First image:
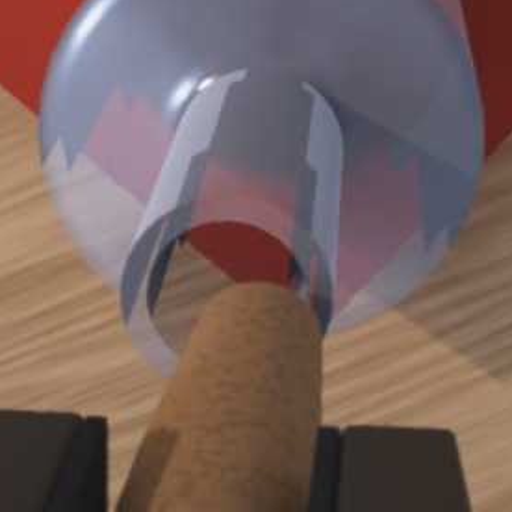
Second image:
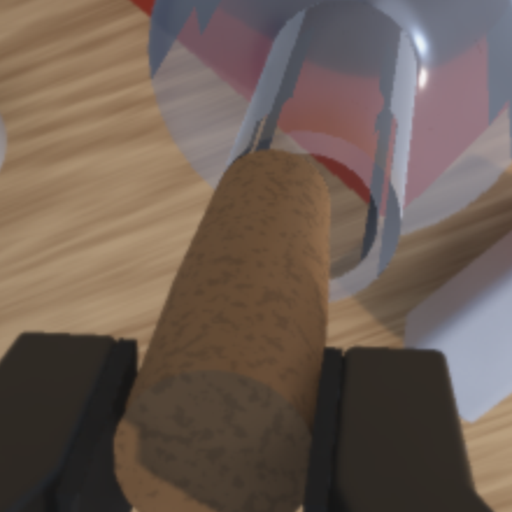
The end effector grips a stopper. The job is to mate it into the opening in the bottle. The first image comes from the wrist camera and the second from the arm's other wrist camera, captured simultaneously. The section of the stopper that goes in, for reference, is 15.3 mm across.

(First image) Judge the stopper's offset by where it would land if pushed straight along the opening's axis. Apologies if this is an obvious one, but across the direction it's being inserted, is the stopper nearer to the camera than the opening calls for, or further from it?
further
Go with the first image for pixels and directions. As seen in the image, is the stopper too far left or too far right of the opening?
Too far right
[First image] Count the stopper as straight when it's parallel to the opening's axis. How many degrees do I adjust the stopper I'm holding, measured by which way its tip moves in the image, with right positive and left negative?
-1.8°
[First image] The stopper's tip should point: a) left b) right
a
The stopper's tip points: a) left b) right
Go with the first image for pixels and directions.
b
